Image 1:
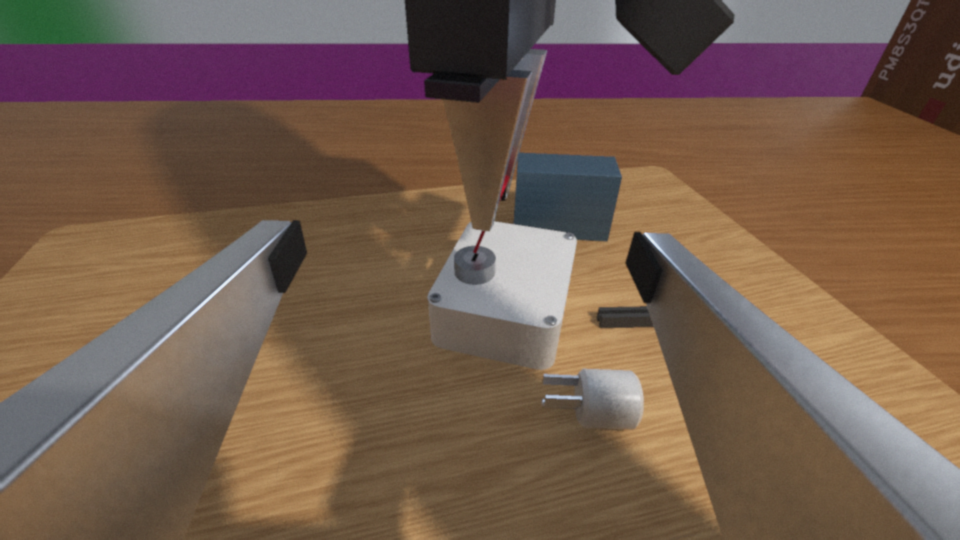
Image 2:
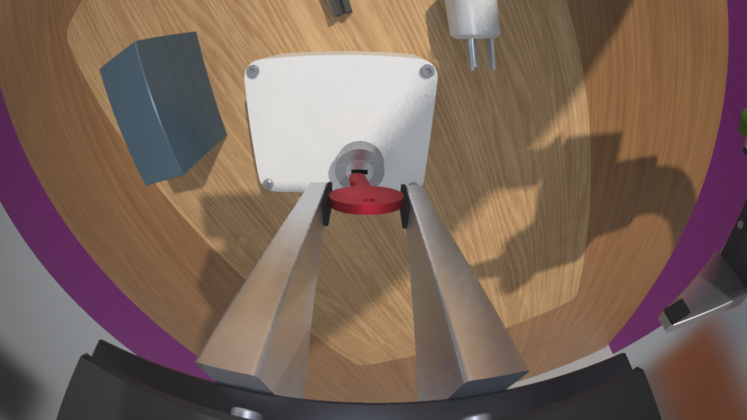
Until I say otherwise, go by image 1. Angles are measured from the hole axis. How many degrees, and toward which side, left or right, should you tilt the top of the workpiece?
15 degrees, left

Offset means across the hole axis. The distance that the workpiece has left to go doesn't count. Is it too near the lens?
No

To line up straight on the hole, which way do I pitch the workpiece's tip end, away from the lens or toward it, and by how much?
Toward the lens, 13°

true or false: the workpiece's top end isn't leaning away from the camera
true
